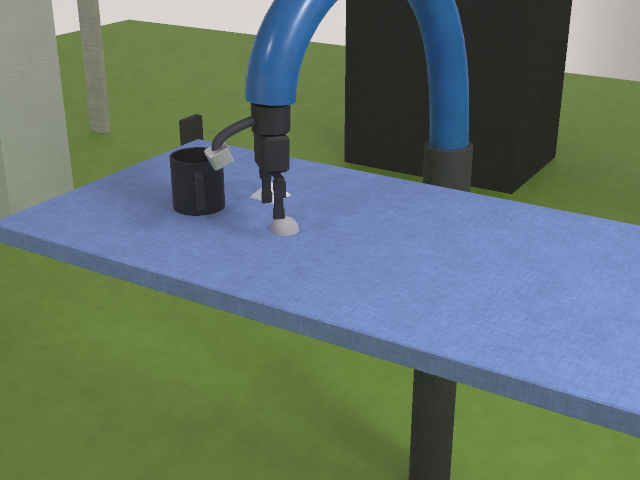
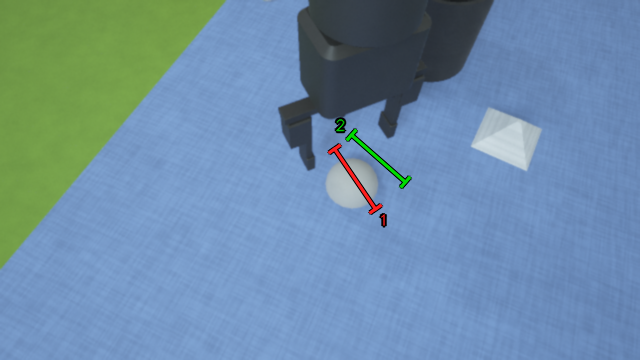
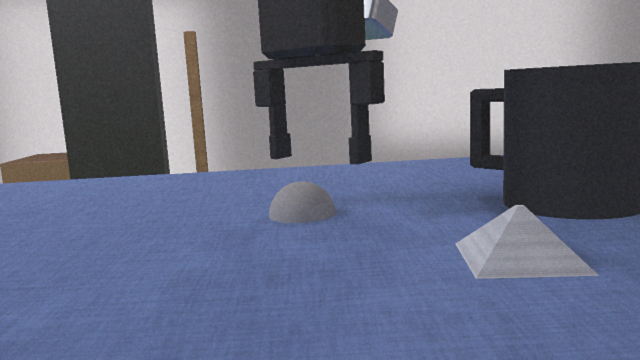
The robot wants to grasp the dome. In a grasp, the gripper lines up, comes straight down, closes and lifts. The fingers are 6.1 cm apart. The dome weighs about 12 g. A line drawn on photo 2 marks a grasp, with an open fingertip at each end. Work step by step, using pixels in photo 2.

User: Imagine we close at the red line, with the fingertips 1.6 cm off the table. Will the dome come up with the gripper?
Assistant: Open fingertips: (334, 149) and (375, 209)
Way in: clear.
The fingers overlap it by 0.6 cm from their tips.
They meet a corner or a slope.
That's too steep for friction to hold.
Answer: No.
